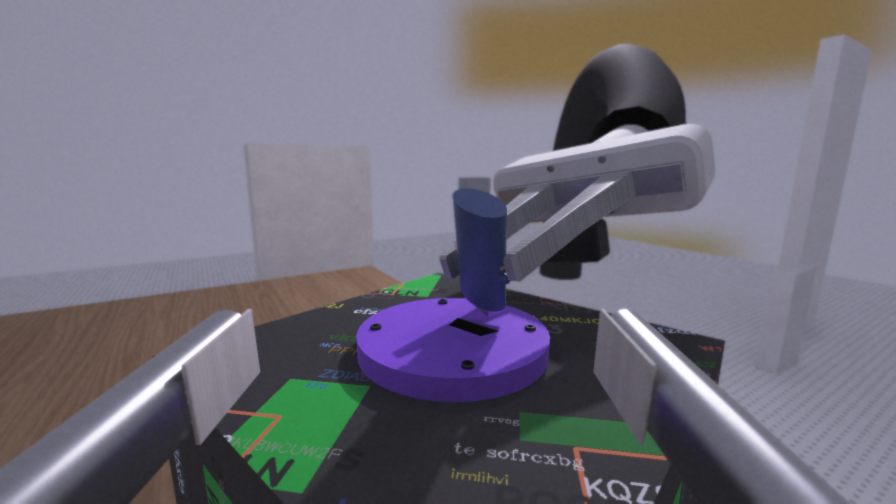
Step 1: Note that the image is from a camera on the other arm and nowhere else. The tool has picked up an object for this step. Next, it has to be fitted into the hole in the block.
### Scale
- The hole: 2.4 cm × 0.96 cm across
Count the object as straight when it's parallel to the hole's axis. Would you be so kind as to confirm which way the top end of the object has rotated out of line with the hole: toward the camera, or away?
Toward
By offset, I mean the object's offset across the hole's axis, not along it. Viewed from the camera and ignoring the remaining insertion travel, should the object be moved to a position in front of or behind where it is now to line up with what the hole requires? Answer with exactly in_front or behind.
in_front
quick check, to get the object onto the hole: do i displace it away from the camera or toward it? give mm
toward the camera, 12.4 mm
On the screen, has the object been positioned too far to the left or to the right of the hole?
It has been positioned too far to the right.
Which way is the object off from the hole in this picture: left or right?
right
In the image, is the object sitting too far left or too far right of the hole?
Right
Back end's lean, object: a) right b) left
b
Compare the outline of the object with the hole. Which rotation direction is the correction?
Counterclockwise
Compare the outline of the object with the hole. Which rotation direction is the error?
Clockwise
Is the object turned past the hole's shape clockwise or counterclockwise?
clockwise
